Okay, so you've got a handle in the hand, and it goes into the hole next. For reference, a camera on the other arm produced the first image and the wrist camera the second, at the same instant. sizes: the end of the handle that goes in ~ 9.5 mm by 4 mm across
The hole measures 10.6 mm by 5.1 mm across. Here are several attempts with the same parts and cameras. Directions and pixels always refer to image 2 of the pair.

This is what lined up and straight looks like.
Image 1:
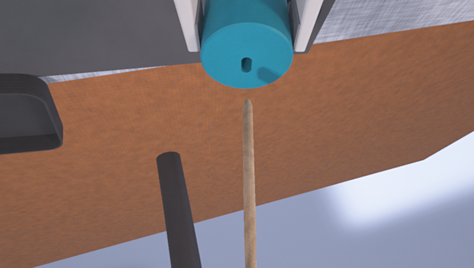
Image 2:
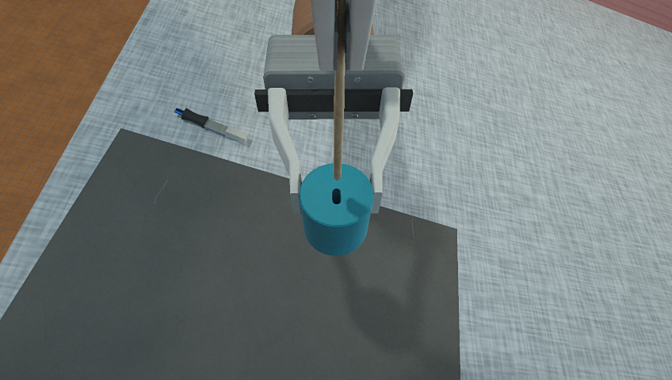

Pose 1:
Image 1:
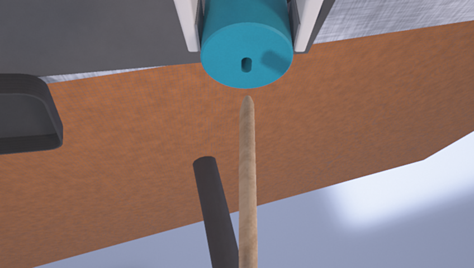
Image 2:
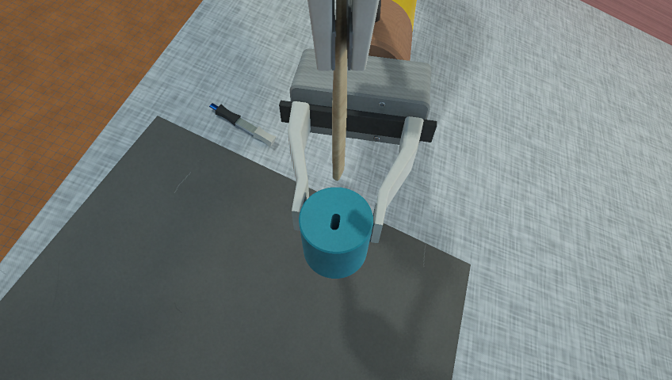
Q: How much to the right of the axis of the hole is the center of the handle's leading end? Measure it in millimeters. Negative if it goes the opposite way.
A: 1

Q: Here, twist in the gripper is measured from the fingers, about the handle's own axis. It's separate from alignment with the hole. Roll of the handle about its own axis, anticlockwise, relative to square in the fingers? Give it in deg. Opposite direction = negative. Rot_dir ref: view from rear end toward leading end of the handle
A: -25

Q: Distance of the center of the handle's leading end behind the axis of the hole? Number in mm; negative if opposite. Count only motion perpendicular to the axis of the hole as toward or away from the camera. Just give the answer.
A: 12

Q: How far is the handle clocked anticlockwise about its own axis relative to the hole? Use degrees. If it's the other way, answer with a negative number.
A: -15

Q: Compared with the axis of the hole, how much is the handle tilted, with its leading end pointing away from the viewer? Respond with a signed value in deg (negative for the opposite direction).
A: 0

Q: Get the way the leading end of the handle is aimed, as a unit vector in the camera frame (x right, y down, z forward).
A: [0.00, 0.52, 0.85]

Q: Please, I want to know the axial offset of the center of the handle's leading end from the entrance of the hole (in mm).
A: 29
